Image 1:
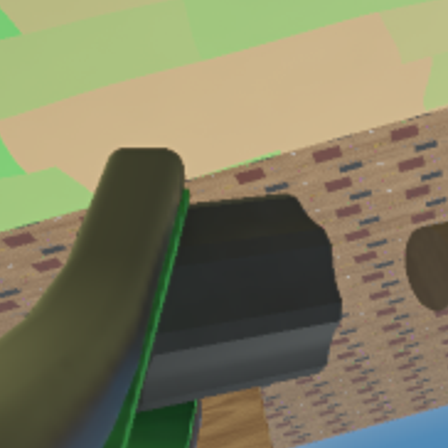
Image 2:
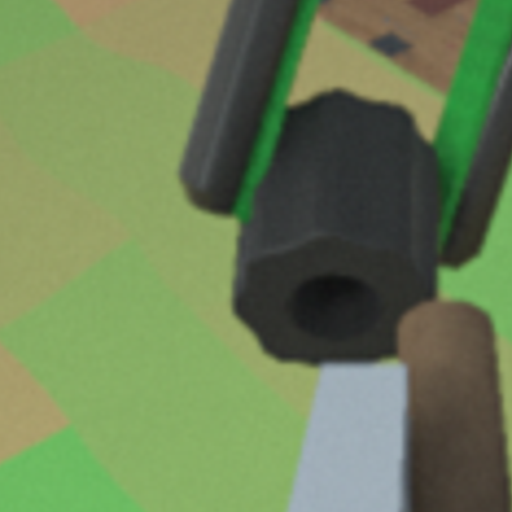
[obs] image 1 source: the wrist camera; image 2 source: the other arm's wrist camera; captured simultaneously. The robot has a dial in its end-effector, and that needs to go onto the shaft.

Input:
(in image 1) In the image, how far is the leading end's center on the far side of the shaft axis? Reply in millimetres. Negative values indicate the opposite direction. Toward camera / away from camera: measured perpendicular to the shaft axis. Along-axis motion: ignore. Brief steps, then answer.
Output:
Image 1: leading end at [291, 285], shaft at [429, 268]
Image 2: leading end at [334, 308], shaft at [446, 332]
Let g be the gap along the axis, d the offset away from image 1's camera, and s the offset downward in image 1
s ≈ -1.2 mm
In image 1 it looks 12.5 mm out along the axis: 0.82 g + 0.57 d = 12.5
In image 2 it looks -8.8 mm across the axis (right is positive): -0.92 d - 0.39 s = -8.8
Solving: g = 8.2 mm, d = 10.1 mm
Final answer: 10.1
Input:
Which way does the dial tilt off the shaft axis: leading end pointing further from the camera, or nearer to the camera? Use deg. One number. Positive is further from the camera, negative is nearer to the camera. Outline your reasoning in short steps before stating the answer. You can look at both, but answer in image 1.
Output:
Leading end at [291, 285]
10 mm back along its center line: [191, 301]
If it were straight, that would be at [190, 307]
The difference has a component of 2.2 px nearer to the camera
At about 4.84 px/mm, that's 2.2 / 4.84 = 0.5 mm
Its back end leans asin(0.5 / 10) = 3° that way, so its leading end points further from the camera
Final answer: 3
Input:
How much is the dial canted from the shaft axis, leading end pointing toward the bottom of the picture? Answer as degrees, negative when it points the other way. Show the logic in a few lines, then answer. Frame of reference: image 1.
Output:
Leading end at [291, 285]
10 mm back along its center line: [191, 301]
If it were straight, that would be at [190, 307]
The difference has a component of 5.8 px toward the top of the picture
At about 11.78 px/mm, that's 5.8 / 11.78 = 0.5 mm
Its back end leans asin(0.5 / 10) = 3° that way, so its leading end points toward the bottom of the picture
Final answer: 3
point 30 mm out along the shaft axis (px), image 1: [103, 343]
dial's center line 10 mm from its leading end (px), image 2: [338, 222]
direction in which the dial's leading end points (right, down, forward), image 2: [-0.01, 0.80, -0.60]
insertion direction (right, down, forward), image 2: [0.05, 0.81, -0.58]
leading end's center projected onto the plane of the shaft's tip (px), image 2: [337, 385]
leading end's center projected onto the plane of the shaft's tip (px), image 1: [366, 269]
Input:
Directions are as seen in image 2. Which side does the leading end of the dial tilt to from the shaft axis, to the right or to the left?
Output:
left
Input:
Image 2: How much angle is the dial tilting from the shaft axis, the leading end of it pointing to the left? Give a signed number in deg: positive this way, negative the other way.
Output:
4
